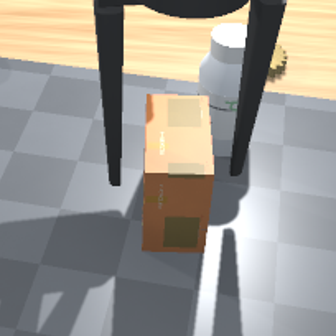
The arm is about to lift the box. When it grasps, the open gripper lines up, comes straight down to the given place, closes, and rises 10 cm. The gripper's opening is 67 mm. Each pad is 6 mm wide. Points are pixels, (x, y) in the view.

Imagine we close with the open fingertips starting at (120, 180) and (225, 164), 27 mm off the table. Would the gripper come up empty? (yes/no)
no
